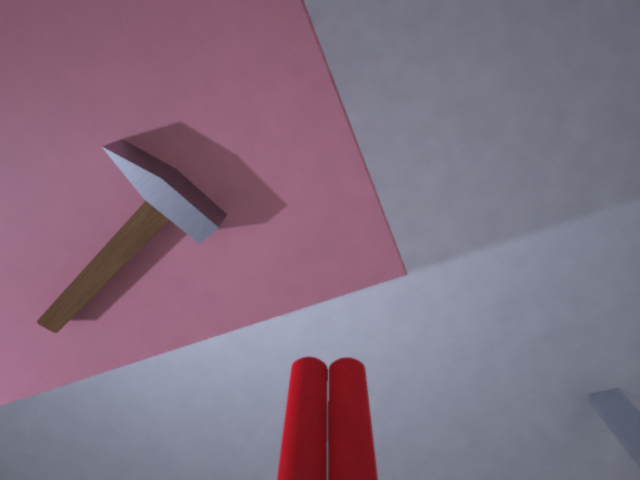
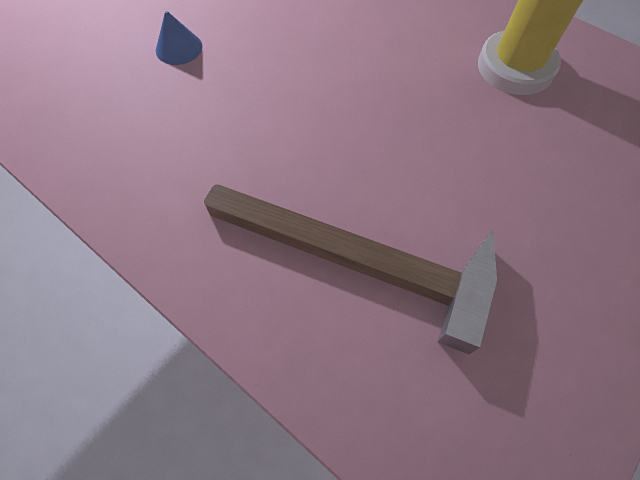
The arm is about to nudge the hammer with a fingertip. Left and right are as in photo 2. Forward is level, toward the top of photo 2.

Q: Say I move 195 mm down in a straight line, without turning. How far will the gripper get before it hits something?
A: All the way
